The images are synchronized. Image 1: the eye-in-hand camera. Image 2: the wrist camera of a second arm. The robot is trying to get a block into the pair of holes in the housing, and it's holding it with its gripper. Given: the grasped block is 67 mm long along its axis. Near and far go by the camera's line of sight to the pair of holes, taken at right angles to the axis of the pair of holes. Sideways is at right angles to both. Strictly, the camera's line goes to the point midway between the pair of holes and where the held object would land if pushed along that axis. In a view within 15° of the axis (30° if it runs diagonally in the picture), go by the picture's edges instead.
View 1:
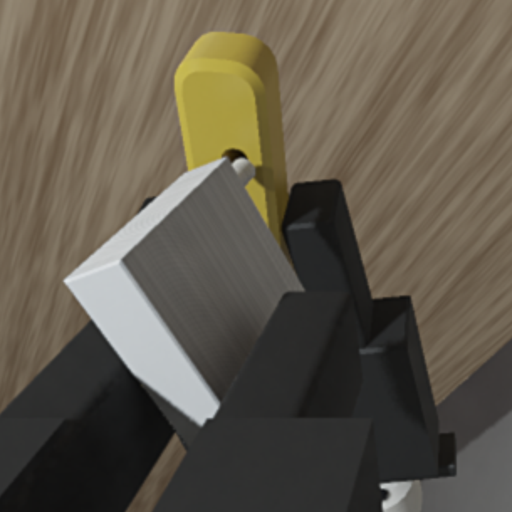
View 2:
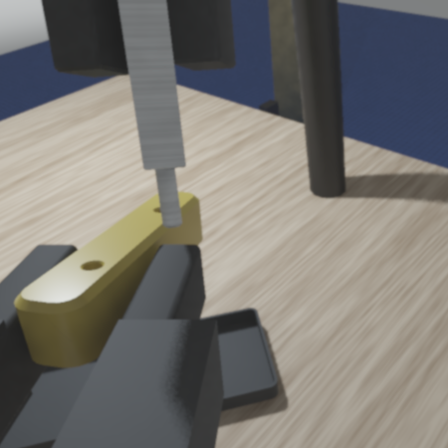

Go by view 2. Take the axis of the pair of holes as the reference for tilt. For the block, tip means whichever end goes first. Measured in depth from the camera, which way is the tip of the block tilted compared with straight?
Toward the camera

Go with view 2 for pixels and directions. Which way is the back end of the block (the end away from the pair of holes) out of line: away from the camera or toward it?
Away from the camera

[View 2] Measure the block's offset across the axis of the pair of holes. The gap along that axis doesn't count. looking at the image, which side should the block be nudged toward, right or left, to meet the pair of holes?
left

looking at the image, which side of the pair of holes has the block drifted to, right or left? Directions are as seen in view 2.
right

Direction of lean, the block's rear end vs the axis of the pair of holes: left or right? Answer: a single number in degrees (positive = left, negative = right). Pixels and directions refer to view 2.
0

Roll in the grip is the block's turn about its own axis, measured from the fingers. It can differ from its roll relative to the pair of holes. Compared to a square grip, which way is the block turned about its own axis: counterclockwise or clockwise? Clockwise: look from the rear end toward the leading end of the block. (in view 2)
Counterclockwise

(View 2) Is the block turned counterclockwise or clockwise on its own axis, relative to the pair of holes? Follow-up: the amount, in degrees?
Counterclockwise, 27 degrees
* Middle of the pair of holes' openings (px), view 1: (246, 244)
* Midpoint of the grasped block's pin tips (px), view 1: (293, 254)
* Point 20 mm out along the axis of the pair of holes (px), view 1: (229, 292)
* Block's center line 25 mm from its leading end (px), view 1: (264, 302)
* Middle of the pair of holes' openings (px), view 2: (131, 233)
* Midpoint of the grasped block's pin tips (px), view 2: (169, 212)
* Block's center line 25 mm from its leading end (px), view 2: (158, 126)
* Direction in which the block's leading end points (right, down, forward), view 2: [0.05, 0.94, 0.33]
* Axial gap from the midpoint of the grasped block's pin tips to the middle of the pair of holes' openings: 7.3 mm
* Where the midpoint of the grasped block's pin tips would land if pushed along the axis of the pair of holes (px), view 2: (172, 234)
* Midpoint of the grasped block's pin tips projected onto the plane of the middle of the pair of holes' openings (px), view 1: (298, 238)
